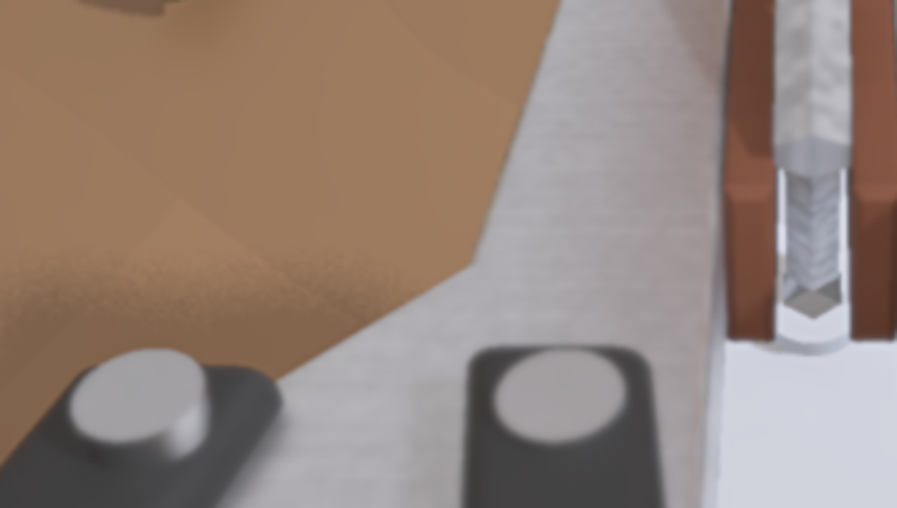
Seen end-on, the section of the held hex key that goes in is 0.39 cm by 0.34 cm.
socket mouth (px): (812, 288)
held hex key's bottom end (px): (812, 264)
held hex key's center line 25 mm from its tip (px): (812, 58)
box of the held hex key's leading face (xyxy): [786, 239, 838, 290]
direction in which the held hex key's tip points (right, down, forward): [0.00, 0.59, 0.81]
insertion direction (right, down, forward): [0.00, 0.59, 0.81]
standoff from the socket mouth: 2.3 mm
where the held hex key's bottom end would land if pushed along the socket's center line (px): (812, 280)
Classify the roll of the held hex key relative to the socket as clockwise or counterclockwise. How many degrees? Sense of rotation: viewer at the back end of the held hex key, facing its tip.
clockwise, 2°
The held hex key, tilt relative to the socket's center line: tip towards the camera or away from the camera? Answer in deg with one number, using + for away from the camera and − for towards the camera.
0
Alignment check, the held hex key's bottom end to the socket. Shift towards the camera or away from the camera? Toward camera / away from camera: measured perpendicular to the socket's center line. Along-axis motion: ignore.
towards
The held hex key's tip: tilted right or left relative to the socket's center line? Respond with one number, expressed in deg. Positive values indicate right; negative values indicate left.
0
